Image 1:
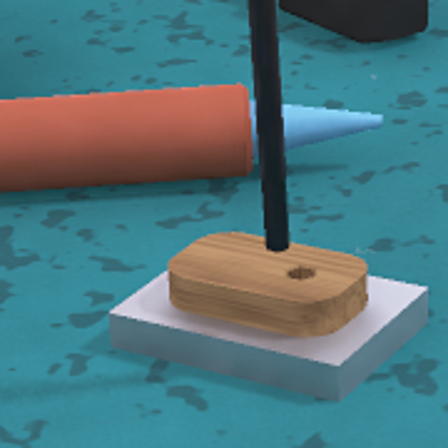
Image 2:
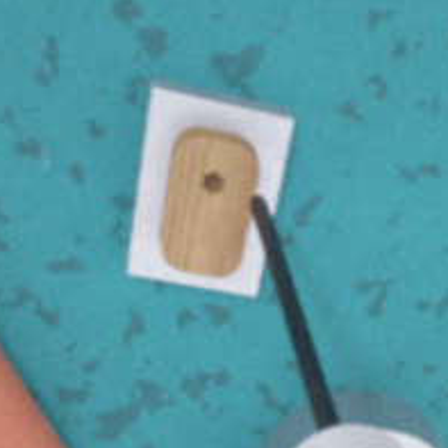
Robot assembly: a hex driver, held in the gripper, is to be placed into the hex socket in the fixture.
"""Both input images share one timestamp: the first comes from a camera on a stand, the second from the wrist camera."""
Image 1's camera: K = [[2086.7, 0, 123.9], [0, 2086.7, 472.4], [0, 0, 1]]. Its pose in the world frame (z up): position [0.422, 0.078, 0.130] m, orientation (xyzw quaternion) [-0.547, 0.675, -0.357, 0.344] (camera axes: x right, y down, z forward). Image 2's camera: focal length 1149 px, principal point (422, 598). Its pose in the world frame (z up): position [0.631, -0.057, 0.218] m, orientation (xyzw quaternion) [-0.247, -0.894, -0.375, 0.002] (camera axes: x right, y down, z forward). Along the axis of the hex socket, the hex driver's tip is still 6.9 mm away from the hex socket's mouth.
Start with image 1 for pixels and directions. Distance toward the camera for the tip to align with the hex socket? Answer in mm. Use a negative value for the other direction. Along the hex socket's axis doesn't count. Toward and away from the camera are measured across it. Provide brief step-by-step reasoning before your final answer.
Image 1: tip at (278, 247), hex socket at (301, 272)
Image 2: tip at (257, 202), hex socket at (213, 183)
Let g be the gap along the axis, d the offset away from image 1's camera, and s the offset to the right in image 1
s ≈ -2.9 mm
In image 1 it looks 3.3 mm out along the axis: 0.9 g + 0.43 d = 3.3
In image 2 it looks 7.4 mm across the axis (right is positive): -0.97 d - 0.23 s = 7.4
Solving: g = 7.0 mm, d = -6.9 mm
So: -6.9

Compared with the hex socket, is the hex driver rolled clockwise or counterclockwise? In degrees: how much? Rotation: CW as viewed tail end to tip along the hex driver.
Hard to tell from this view: somewhere between 11° clockwise and 18° counterclockwise. I'd look again from closer, or from another side.

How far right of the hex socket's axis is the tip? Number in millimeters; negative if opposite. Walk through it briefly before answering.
Tip at (278, 247), hex socket at (301, 272)
Gap along the axis ≈ 6.9 mm
Pushed straight in, it lands at (279, 296)
Its miss has a component of 22.1 px left
Scale that way ≈ 7.61 px/mm
Offset = 22.1 / 7.61 = 2.9 mm
So: -2.9
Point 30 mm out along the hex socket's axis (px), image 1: (294, 56)
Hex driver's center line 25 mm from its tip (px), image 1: (266, 65)
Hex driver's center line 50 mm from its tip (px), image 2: (303, 347)
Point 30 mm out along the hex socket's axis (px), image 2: (224, 258)
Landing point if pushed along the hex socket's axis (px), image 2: (254, 186)

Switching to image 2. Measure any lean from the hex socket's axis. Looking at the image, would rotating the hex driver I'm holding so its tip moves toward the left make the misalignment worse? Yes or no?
Yes

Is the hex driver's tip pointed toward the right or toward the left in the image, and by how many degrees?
Toward the left, 3°
